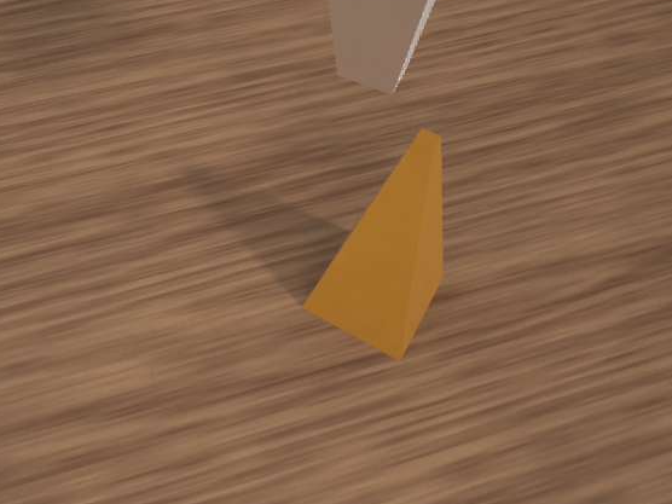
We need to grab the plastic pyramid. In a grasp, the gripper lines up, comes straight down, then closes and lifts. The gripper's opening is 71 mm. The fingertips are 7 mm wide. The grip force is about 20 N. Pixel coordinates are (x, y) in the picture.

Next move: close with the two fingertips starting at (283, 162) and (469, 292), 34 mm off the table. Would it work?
Yes.
